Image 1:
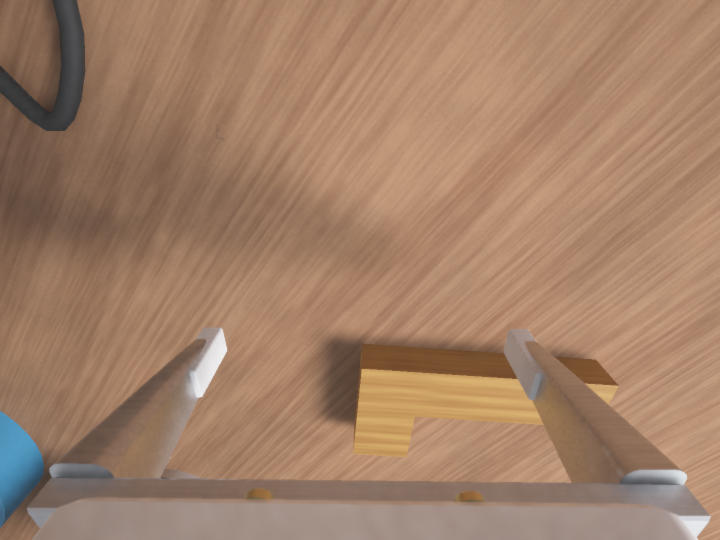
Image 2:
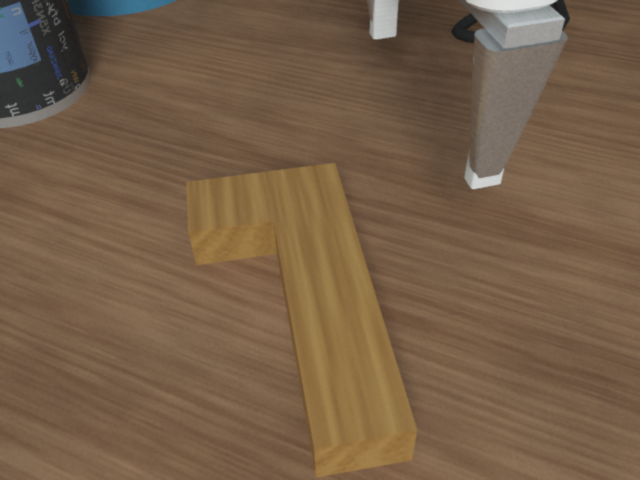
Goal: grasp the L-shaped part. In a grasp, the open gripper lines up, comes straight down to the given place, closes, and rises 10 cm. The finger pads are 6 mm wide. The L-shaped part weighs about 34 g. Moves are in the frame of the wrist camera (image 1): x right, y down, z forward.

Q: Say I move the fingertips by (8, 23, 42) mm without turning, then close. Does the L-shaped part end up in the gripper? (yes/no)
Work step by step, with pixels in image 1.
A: Open fingertips: (282, 372) and (483, 373)
Their height above the table: 11 mm
Way in: a finger hits the L-shaped part at (487, 389).
Answer: no

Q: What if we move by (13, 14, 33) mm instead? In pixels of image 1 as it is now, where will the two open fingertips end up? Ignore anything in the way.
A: (288, 357) and (502, 359)

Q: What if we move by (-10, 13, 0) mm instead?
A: (194, 380) and (473, 382)

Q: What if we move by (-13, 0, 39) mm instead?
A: (229, 320) and (434, 321)

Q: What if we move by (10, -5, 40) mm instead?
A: (286, 309) and (490, 310)
